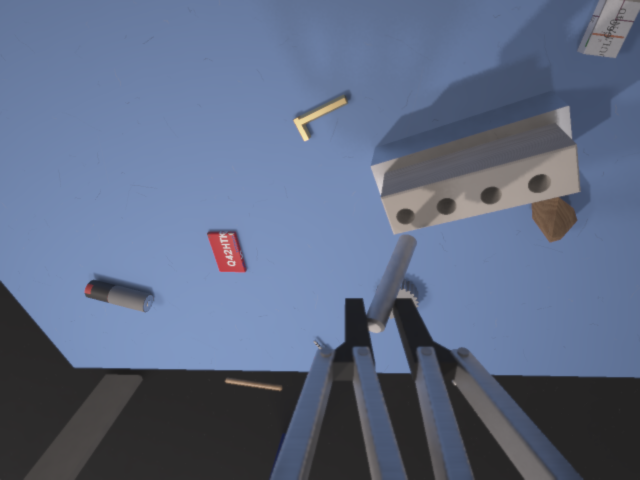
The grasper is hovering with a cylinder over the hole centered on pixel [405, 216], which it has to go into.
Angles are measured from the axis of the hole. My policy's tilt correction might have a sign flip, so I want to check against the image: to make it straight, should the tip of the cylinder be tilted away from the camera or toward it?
The tip should be tilted away from the camera.
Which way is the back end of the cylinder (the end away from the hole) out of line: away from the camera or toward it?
Away from the camera
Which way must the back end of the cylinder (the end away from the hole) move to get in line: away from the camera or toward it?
Toward it
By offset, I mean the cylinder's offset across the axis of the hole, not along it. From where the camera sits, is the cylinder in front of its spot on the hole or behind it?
behind
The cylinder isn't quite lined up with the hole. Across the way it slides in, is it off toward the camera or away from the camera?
away
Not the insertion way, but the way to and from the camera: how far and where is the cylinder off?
10 mm too far from the camera
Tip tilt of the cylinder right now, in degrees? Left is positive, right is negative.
-14°
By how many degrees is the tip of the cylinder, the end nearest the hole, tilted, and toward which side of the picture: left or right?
14° to the right
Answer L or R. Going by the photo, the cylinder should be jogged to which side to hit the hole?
L
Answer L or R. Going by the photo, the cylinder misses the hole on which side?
R
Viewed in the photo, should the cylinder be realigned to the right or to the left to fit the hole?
Left
